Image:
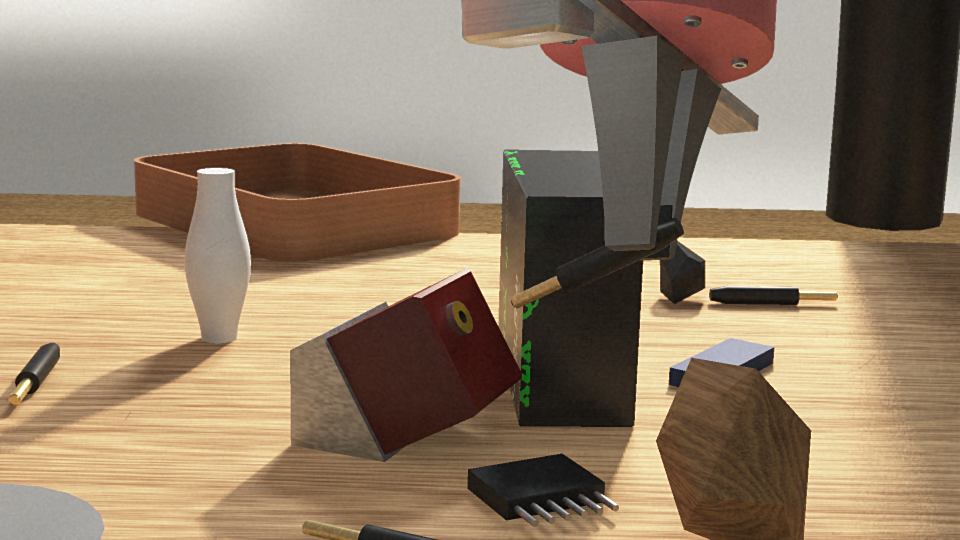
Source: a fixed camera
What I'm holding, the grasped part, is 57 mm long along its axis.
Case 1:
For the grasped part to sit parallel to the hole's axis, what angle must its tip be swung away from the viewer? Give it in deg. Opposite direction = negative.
0.0
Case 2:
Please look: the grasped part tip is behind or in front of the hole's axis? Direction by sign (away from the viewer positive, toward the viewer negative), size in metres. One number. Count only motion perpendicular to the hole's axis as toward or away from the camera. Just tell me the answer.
0.0055
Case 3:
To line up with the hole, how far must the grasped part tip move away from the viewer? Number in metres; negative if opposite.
-0.0055
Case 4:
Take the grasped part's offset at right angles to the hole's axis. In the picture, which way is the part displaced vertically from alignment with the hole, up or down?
Down
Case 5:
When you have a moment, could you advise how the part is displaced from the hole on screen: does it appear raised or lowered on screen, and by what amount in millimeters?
Lowered, 2.8 mm
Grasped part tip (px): [513, 303]
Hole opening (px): [462, 316]
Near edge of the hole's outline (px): [459, 318]
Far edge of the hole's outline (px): [465, 315]
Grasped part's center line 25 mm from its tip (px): [583, 270]
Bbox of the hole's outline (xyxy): [458, 310, 466, 323]
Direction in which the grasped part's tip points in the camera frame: [-0.81, 0.39, 0.43]
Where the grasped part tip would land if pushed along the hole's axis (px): [473, 321]
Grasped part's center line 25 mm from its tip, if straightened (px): [583, 270]
